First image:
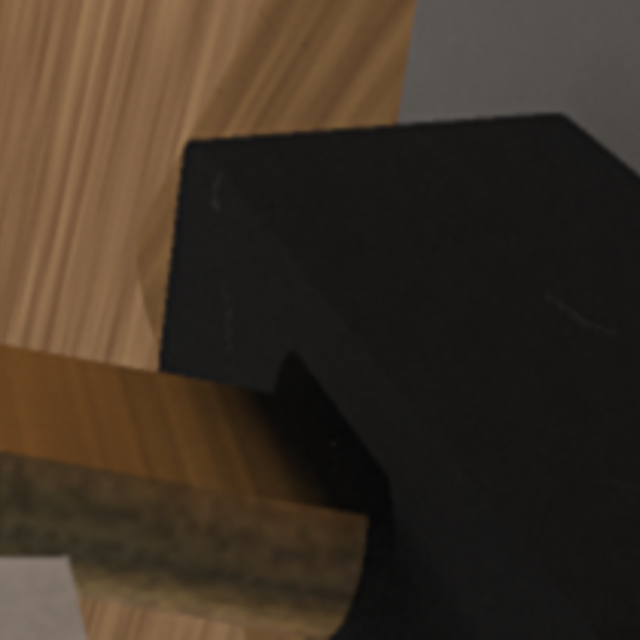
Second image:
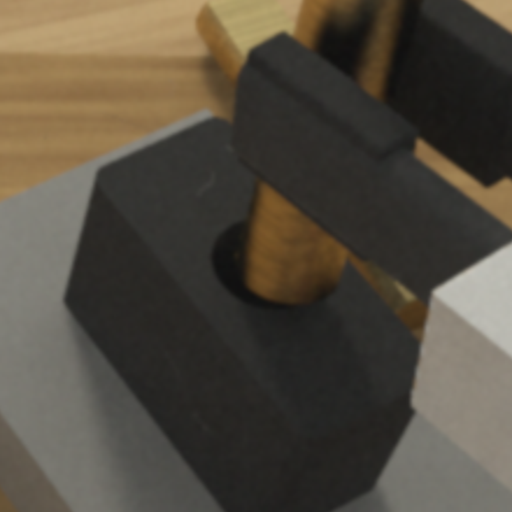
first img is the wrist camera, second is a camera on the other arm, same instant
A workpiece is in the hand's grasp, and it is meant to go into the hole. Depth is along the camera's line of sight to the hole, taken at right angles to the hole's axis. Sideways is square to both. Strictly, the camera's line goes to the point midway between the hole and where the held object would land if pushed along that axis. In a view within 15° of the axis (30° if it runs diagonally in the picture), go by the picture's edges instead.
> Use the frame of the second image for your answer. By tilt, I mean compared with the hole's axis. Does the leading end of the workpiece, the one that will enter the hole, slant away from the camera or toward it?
toward
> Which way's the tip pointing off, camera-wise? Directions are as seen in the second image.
Toward the camera.
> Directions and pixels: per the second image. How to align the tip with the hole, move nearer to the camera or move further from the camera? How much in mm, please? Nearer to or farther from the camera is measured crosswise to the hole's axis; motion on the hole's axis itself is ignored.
Further, 2 mm
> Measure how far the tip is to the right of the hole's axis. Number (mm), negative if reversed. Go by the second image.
3
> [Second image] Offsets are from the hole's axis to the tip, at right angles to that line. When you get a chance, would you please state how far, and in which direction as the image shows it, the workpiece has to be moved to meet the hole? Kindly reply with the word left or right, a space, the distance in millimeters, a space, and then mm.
left 3 mm
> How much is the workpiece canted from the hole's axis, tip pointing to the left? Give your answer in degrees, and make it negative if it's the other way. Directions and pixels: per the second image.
-5
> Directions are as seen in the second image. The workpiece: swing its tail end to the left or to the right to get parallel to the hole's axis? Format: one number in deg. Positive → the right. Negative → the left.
5
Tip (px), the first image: (327, 513)
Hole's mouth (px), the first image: (328, 471)
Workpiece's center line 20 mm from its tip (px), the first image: (47, 463)
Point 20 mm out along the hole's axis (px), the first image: (66, 502)
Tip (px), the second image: (286, 273)
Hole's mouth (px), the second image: (267, 263)
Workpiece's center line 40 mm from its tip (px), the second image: (346, 54)
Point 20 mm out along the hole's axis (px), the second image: (298, 184)
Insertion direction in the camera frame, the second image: [-0.03, 0.52, 0.85]
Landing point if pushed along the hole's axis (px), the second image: (282, 281)
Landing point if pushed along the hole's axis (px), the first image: (356, 509)
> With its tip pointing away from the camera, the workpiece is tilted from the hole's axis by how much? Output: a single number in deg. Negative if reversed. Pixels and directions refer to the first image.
-4
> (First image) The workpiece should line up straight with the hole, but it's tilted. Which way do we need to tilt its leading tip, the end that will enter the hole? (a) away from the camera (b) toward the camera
a
